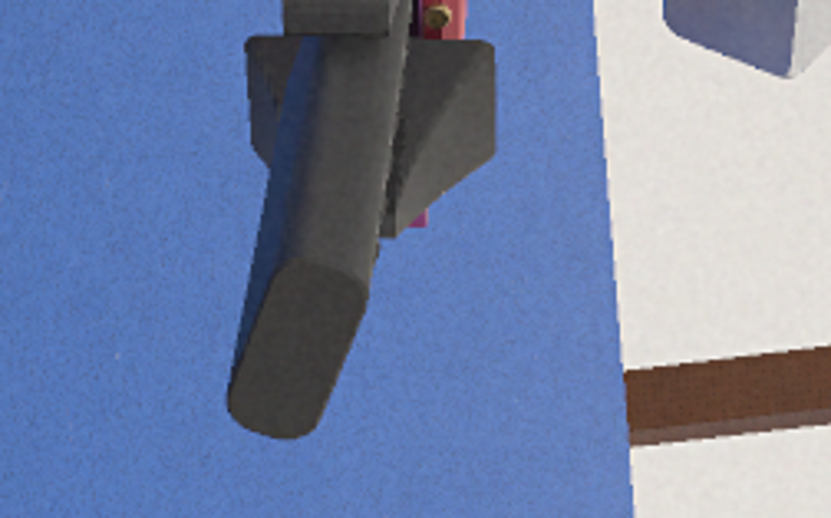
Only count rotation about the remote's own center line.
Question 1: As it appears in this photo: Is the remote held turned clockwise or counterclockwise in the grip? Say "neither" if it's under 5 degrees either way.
Clockwise
